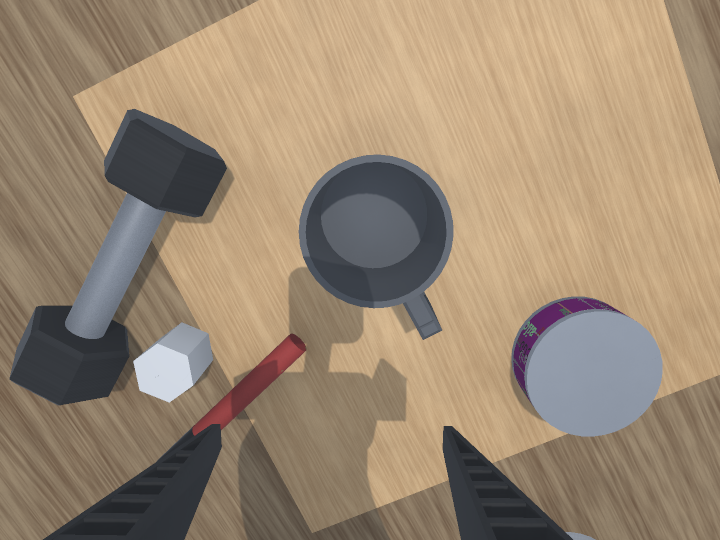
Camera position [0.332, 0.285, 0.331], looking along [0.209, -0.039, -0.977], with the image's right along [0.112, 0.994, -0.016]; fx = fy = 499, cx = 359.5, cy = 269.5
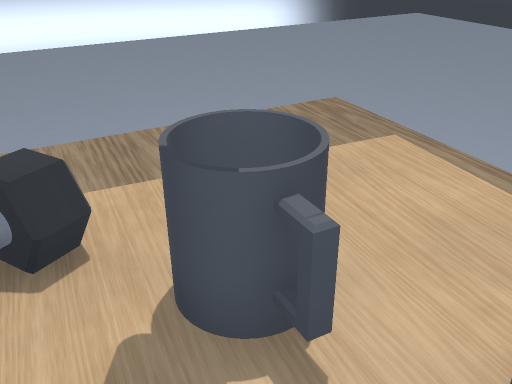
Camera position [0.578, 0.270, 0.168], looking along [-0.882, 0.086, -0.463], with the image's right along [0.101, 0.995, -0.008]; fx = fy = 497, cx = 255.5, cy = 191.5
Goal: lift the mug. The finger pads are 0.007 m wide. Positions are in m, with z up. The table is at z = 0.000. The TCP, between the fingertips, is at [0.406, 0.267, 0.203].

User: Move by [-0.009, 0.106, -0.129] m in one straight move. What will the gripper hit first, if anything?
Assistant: Nothing
